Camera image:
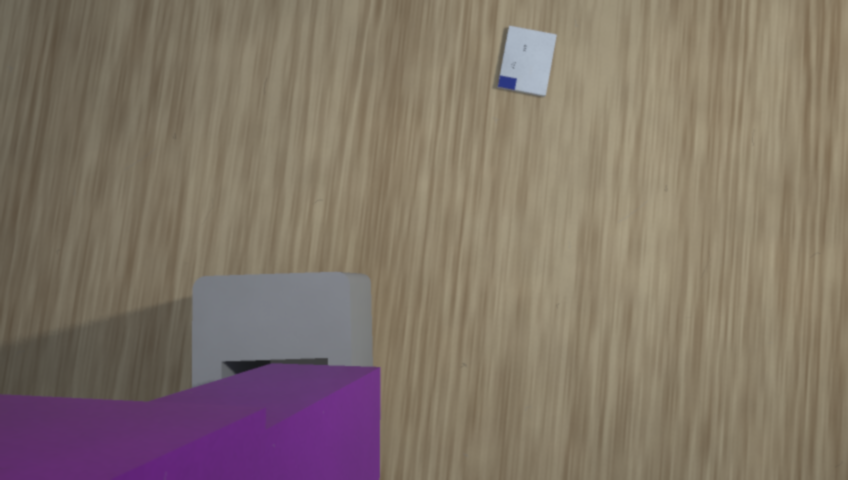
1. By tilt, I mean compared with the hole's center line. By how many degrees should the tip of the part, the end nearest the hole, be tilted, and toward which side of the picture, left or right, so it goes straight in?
11° to the left

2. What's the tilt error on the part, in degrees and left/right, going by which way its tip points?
11° right

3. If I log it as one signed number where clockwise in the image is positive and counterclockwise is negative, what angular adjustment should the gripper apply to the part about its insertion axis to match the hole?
-2°

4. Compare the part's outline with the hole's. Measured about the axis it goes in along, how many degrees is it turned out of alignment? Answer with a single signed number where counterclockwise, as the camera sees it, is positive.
-2 degrees

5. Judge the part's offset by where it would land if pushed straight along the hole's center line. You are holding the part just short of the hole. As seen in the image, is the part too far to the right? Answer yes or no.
Yes

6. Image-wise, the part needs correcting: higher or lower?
Lower

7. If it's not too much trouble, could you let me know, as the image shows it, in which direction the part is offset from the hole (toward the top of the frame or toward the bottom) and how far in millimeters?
Toward the top of the frame, 1.2 mm
